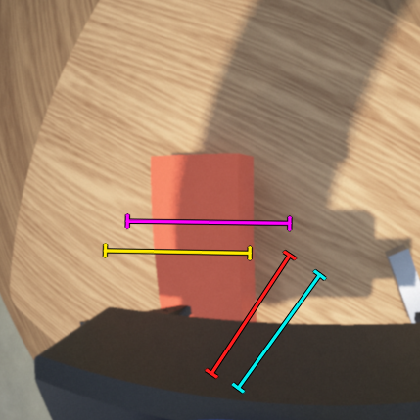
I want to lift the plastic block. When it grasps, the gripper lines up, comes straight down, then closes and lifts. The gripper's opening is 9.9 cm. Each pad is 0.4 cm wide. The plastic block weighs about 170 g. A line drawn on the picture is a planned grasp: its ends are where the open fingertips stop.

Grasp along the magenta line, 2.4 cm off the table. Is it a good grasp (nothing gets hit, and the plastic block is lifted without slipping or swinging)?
Yes
